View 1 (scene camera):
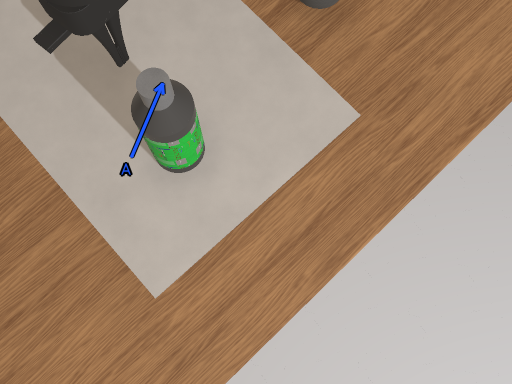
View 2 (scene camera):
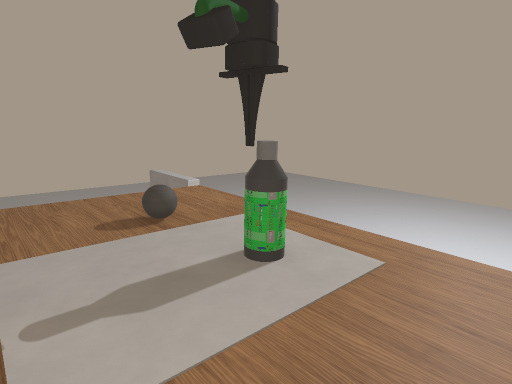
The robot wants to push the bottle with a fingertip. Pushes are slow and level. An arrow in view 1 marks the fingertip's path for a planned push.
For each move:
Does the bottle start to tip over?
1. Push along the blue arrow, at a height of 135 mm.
Yes
